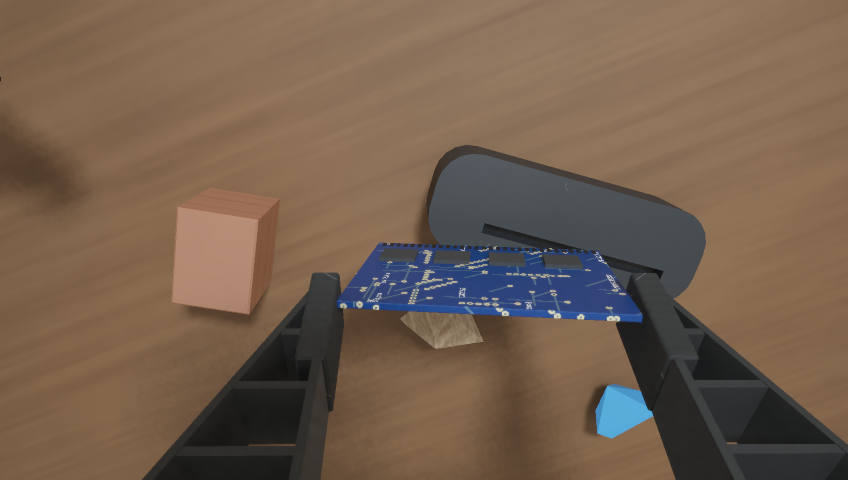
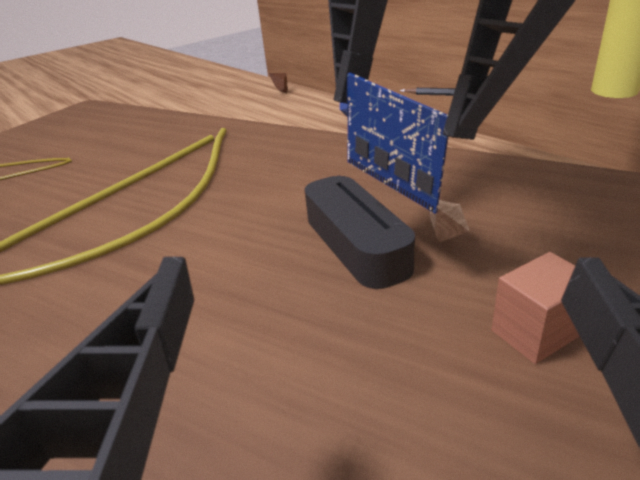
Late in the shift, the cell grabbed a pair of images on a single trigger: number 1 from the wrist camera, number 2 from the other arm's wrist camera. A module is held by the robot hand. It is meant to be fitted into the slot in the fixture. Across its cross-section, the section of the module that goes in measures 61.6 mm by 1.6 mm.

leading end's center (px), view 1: (486, 248)
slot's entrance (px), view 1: (573, 252)
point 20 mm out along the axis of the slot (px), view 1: (591, 271)
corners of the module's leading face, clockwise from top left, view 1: (382, 242), (593, 250), (593, 255), (382, 247)
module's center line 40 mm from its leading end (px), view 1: (485, 295)
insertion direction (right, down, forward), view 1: [-0.02, -0.28, 0.96]
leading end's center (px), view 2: (389, 185)
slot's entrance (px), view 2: (360, 203)
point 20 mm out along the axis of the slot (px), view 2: (359, 173)
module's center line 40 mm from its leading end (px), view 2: (394, 113)
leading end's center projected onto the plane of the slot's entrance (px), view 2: (389, 231)
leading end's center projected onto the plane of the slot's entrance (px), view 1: (476, 224)
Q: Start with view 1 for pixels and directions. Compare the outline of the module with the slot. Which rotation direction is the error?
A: Counterclockwise
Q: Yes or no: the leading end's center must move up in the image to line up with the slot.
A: no
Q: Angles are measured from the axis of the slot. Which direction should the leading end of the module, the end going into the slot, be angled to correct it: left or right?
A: left
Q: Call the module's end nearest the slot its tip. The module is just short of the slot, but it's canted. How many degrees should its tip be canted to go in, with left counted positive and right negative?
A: +7°
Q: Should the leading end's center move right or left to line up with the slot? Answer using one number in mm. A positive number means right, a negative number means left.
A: 32.8
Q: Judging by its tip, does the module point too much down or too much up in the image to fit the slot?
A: down
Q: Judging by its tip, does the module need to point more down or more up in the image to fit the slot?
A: up
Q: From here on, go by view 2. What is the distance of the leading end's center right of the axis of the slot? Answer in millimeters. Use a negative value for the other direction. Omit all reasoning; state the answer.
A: 15.8
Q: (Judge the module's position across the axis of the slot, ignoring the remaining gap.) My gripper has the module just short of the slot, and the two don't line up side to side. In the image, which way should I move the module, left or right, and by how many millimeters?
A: Left, 15.8 mm
